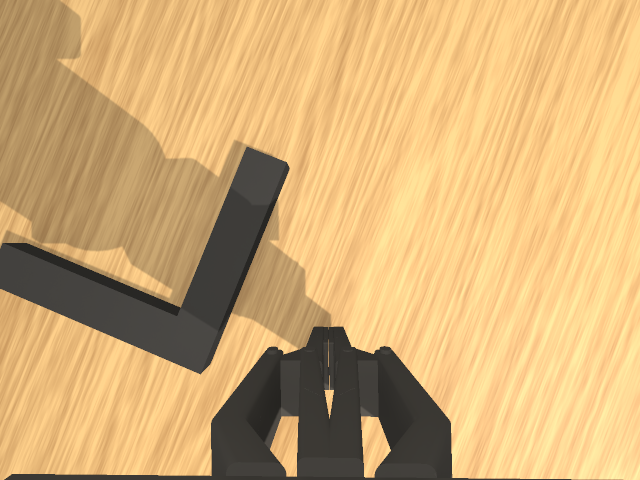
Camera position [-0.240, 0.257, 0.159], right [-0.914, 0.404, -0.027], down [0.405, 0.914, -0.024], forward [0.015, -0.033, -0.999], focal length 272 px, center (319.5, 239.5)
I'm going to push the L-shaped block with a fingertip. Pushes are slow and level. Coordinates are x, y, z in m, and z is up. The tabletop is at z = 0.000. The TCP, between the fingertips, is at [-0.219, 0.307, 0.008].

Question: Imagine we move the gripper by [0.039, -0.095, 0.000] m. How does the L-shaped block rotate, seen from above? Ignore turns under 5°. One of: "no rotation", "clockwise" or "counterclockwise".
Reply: counterclockwise
